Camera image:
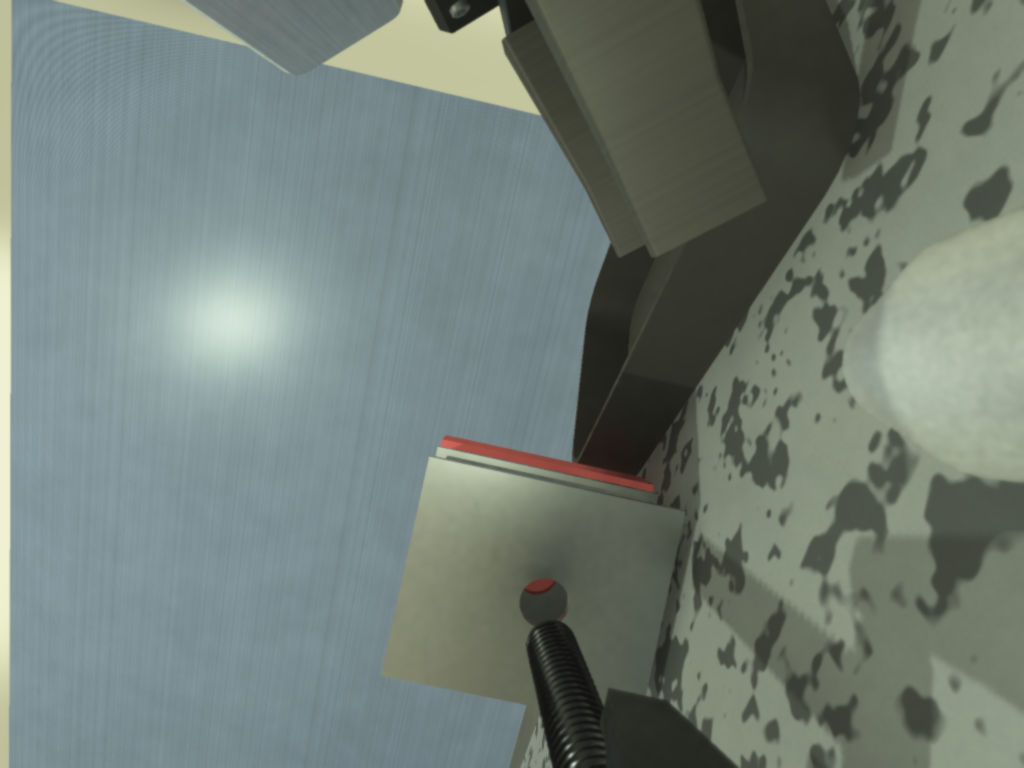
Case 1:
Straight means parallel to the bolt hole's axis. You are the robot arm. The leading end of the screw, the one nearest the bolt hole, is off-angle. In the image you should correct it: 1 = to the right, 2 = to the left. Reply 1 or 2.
1

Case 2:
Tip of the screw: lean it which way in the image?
Right

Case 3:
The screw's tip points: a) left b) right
a

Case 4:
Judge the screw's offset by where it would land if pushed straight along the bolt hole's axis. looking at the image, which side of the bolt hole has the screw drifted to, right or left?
left

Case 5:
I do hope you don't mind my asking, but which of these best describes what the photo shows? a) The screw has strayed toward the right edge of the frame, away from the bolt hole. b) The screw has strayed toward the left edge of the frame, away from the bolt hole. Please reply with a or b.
b

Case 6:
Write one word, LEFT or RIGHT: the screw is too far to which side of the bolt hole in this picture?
LEFT

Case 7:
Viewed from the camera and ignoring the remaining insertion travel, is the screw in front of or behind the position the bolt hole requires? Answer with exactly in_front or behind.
behind

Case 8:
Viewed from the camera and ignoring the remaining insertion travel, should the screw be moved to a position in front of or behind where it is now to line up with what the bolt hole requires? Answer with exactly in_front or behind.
in_front
